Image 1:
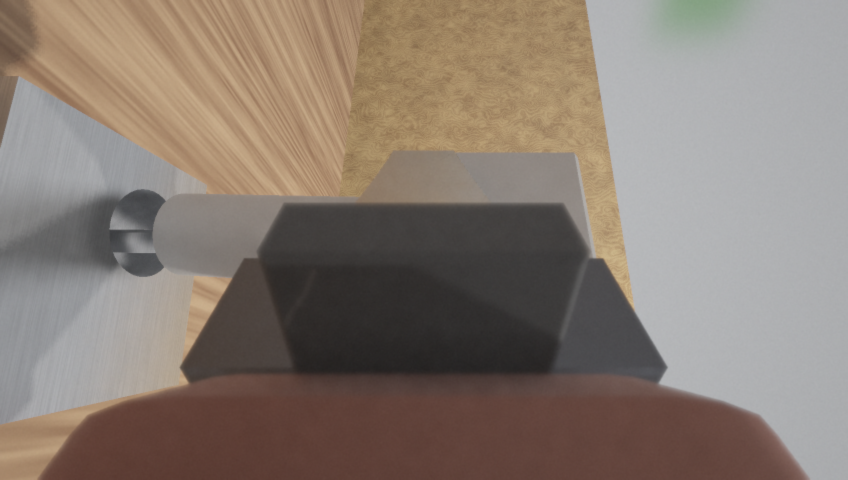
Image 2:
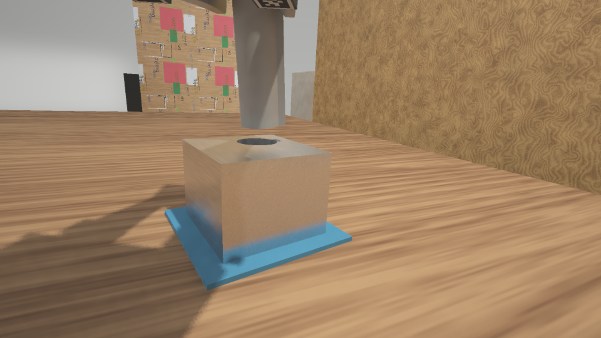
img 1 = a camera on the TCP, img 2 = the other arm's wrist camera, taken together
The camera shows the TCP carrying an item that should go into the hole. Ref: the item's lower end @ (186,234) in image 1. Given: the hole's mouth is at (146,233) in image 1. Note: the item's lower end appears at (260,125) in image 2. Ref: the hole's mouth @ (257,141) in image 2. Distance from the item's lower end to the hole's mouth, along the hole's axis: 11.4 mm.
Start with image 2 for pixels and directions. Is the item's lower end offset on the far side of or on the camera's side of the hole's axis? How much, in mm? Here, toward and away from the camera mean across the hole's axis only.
1.5 mm to the far side

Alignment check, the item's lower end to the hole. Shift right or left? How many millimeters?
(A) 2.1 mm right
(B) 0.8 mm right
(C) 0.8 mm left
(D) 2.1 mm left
D

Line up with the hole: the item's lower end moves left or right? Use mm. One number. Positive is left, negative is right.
2.1

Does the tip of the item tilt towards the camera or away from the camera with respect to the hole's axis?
Away

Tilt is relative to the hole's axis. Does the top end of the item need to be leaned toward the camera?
No

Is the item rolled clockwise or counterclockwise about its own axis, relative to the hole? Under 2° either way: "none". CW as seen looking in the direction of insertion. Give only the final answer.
Clockwise
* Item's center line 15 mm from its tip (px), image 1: (229,236)
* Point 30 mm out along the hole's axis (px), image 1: (238,234)
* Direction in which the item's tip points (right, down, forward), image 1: [-0.99, -0.04, 0.16]
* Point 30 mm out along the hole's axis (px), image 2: (257,97)
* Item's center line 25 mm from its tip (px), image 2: (258,87)
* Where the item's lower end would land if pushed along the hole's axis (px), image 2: (260,141)
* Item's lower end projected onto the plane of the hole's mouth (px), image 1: (152,233)
